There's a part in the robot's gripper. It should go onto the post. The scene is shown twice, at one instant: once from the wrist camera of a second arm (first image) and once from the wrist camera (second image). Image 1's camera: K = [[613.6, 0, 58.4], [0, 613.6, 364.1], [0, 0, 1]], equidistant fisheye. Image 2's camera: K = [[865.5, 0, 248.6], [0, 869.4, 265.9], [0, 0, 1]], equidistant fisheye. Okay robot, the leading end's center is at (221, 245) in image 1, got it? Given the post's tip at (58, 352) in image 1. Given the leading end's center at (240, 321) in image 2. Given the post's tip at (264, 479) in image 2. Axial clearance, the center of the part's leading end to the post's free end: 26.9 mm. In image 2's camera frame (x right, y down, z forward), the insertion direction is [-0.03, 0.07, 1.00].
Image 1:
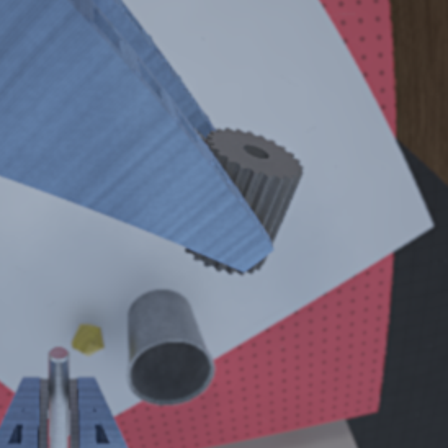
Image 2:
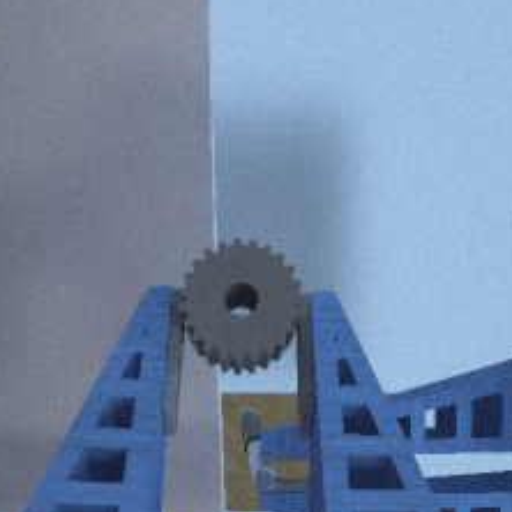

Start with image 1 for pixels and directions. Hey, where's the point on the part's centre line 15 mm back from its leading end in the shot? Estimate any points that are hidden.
(244, 184)
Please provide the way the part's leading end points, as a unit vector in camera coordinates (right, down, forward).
[-0.15, 0.67, 0.72]
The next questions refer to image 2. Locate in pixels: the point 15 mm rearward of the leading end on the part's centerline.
(241, 307)
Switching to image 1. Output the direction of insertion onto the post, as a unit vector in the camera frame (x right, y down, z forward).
[0.00, 0.67, 0.74]
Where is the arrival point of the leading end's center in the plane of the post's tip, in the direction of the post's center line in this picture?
(200, 337)
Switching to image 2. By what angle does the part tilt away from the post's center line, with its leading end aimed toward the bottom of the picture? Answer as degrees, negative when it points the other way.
+9
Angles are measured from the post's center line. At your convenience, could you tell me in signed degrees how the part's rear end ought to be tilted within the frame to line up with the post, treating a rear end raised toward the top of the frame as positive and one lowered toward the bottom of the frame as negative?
-9°
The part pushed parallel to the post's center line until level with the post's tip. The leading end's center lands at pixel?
(238, 322)
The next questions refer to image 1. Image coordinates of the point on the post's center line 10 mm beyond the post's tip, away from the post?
(58, 320)
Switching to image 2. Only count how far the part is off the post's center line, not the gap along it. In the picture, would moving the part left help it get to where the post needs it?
No
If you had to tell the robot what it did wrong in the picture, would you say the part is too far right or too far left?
I'd say it's too far left.
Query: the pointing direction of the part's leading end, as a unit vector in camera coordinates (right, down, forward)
[-0.01, 0.22, 0.98]
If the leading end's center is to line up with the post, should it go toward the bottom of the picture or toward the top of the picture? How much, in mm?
34 mm down
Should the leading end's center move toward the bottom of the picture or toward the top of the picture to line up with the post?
Down
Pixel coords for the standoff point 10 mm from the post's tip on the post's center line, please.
(266, 488)
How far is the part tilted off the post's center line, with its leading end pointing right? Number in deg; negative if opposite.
+1
